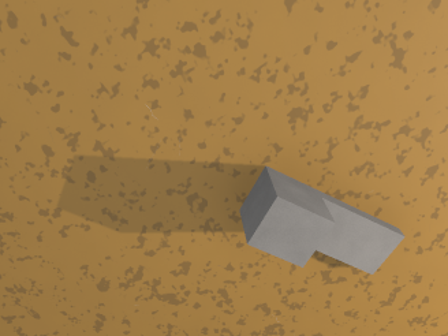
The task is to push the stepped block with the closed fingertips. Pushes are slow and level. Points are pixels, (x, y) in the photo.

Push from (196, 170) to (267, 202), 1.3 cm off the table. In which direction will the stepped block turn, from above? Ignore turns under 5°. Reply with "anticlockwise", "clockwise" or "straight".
straight
